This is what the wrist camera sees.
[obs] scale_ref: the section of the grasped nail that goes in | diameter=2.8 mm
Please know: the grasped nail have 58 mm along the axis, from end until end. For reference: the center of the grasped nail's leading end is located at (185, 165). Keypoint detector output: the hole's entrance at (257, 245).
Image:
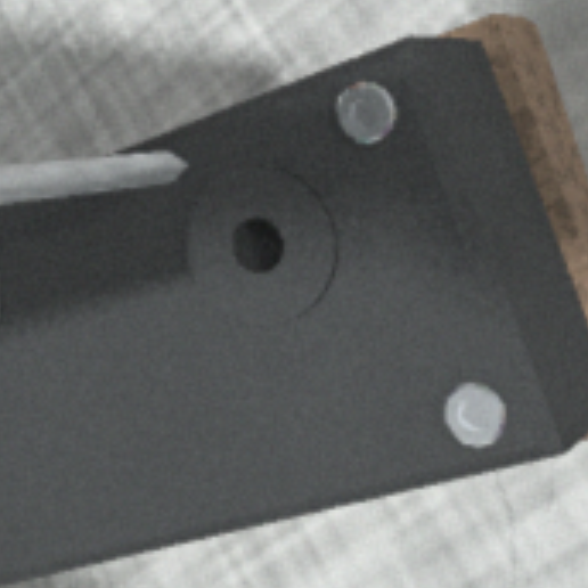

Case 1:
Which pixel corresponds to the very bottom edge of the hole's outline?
(262, 273)
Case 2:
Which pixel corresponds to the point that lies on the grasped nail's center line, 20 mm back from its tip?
(76, 176)
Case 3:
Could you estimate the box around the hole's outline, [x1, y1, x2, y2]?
[231, 217, 283, 273]
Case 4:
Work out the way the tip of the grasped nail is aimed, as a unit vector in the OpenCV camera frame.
[0.53, -0.01, 0.85]
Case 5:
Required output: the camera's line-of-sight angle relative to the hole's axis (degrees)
24.0
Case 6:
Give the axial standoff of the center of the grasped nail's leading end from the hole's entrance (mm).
9.2
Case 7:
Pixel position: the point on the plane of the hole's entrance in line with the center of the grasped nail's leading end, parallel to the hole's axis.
(227, 160)
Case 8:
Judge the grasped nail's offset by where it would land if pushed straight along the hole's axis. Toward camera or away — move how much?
1.4 mm toward the camera.
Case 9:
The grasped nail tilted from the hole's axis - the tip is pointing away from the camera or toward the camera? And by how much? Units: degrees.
0.4° away
